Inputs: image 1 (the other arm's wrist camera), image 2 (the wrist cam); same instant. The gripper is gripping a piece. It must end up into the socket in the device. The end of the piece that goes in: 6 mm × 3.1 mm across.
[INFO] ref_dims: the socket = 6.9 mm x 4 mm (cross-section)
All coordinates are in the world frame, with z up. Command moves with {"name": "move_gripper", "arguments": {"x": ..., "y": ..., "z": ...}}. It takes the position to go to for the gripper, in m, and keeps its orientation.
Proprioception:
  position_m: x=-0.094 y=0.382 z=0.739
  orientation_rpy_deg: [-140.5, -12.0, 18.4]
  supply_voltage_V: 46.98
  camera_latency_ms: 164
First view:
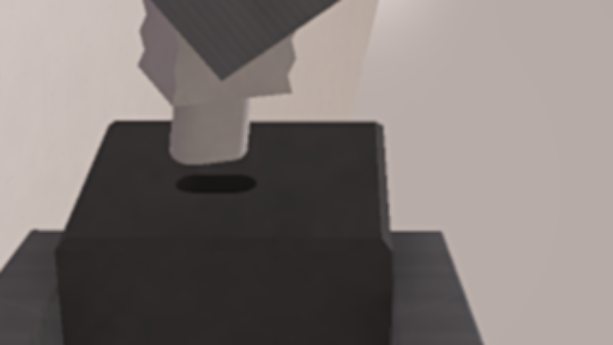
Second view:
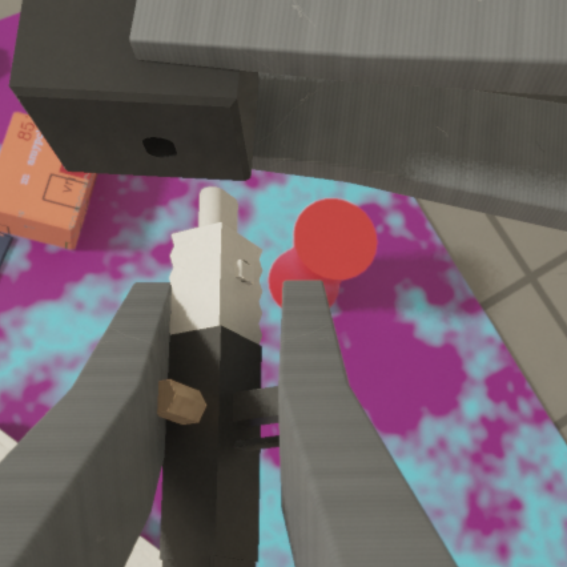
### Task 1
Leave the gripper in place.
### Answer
{"name": "move_gripper", "arguments": {"x": -0.094, "y": 0.382, "z": 0.739}}
